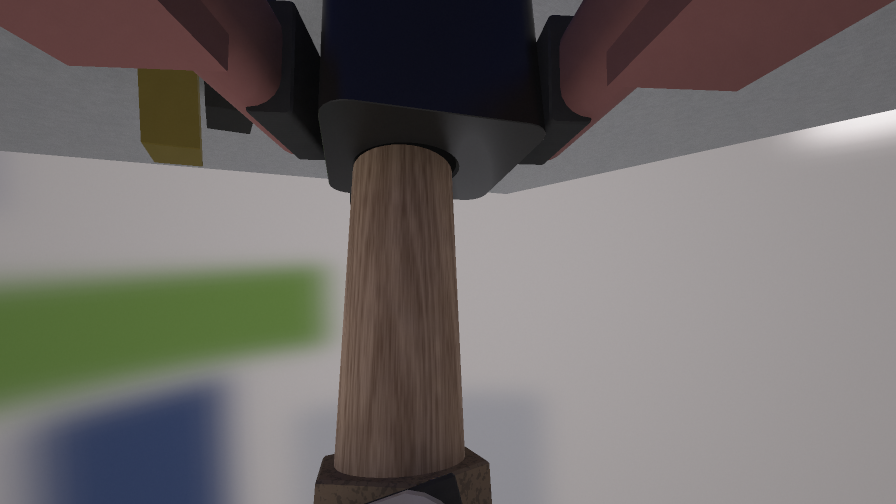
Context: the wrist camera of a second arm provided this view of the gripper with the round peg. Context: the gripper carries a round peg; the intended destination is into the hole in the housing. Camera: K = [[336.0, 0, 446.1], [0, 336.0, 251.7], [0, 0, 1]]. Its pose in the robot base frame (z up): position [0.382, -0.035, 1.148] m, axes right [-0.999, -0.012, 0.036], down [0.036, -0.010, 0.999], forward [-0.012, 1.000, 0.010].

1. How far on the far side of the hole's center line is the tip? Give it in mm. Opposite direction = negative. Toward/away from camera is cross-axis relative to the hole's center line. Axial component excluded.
-1.8

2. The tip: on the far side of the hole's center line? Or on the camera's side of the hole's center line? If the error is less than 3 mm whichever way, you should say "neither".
neither

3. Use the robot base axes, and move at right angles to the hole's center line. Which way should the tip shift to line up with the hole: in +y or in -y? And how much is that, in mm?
+y, 1.8 mm

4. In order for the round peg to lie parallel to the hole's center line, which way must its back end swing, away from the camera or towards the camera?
Away

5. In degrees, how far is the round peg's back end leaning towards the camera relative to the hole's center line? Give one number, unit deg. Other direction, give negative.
7.8

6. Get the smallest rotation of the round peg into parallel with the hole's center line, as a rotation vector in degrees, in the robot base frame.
[-8, 0, 0]

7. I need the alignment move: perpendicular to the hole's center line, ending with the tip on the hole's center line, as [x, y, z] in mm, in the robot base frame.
[-0.8, 1.8, 0.4]

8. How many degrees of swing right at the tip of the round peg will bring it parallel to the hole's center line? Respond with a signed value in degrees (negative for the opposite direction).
-1.0

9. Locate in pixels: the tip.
[403, 174]

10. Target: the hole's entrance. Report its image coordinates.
[406, 169]

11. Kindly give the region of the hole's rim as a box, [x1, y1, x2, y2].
[355, 144, 456, 188]

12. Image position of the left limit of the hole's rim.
[355, 168]

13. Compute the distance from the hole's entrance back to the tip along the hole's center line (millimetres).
2.4 mm

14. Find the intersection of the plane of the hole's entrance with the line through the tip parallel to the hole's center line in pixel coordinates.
[403, 166]

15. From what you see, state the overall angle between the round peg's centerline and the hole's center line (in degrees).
7.8°
